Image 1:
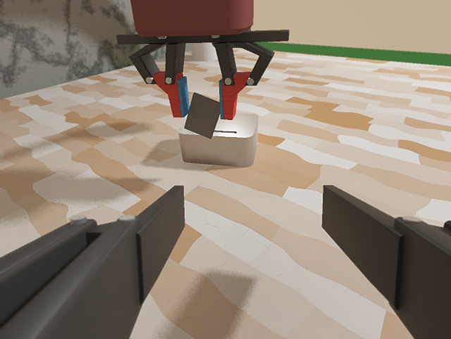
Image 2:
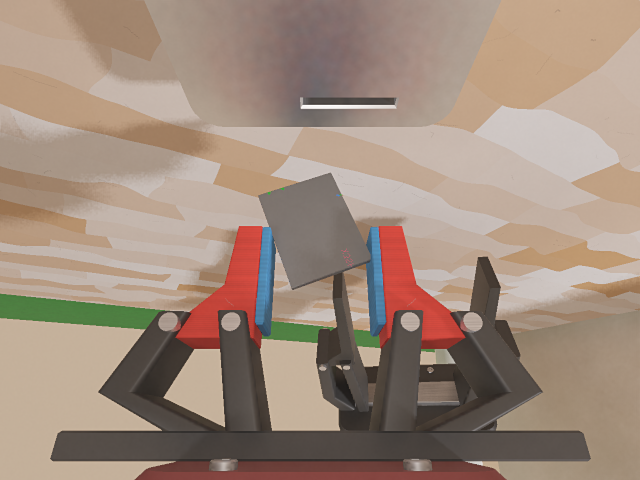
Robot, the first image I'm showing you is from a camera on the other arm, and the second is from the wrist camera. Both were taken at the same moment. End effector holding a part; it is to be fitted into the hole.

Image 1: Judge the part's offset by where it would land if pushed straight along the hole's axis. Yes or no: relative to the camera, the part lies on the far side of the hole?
No
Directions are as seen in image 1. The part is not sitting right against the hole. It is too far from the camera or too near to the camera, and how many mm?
Too near to the camera, by 18.6 mm.
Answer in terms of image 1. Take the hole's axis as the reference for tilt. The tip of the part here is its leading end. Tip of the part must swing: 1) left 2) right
2
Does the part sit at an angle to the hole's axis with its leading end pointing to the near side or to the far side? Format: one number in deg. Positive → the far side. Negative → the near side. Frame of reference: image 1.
5
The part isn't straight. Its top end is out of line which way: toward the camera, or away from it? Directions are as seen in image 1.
toward
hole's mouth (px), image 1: (223, 131)
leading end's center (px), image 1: (197, 133)
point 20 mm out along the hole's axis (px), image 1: (221, 110)
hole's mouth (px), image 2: (349, 103)
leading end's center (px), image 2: (295, 185)
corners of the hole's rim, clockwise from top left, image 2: (302, 99), (396, 99), (394, 106), (302, 106)
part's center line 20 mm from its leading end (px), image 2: (317, 238)
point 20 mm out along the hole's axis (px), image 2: (351, 165)
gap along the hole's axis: 9.4 mm
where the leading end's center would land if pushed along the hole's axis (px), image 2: (295, 160)
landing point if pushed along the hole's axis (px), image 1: (198, 143)
